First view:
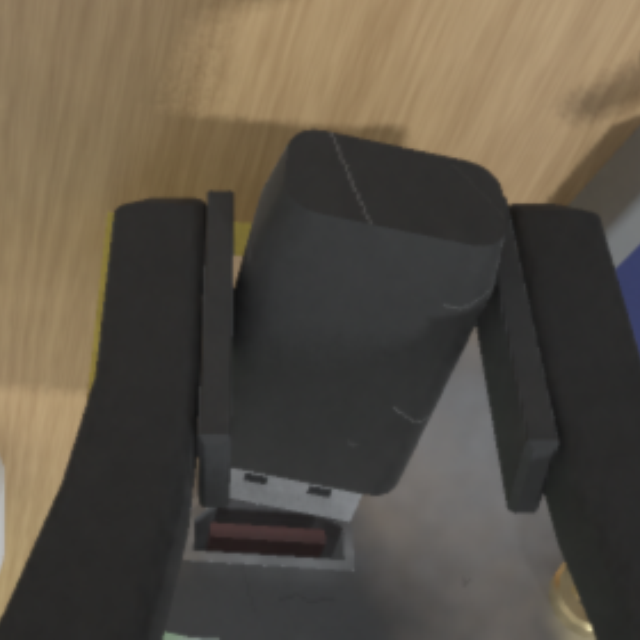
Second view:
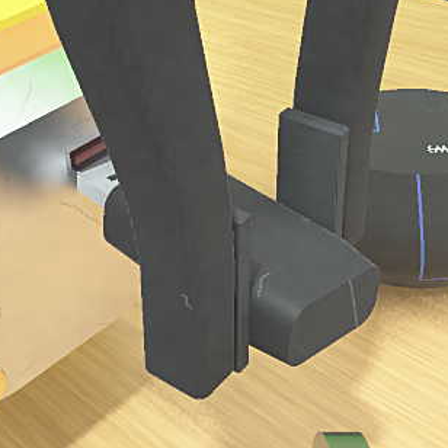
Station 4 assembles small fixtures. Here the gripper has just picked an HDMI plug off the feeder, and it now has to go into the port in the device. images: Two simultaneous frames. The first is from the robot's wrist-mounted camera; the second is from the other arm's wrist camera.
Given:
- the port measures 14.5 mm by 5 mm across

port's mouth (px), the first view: (269, 529)
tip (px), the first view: (279, 488)
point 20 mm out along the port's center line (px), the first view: (299, 430)
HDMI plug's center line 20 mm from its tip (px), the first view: (326, 365)
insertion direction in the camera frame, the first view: [-0.11, 0.71, 0.70]
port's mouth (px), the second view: (106, 147)
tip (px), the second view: (111, 171)
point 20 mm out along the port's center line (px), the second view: (203, 186)
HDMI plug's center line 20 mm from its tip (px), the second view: (203, 230)
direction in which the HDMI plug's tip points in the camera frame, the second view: [-0.62, -0.35, 0.70]
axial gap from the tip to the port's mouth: 2 mm
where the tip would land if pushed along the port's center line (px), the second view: (104, 168)
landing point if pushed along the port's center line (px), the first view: (277, 495)
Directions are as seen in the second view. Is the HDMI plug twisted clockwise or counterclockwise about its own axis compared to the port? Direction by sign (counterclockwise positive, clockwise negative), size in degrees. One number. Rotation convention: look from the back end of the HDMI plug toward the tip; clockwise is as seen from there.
-6
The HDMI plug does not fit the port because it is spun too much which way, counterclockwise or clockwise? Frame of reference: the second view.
clockwise
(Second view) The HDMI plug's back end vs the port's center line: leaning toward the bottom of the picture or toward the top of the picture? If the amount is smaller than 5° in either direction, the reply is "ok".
down
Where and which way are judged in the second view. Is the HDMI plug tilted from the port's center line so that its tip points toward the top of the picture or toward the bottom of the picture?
up
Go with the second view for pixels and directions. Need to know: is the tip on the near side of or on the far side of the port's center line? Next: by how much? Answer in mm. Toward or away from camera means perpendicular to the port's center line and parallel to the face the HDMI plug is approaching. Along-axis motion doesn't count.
2 mm to the far side
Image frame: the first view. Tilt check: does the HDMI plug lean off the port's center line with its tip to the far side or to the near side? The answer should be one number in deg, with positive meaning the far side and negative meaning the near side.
-7
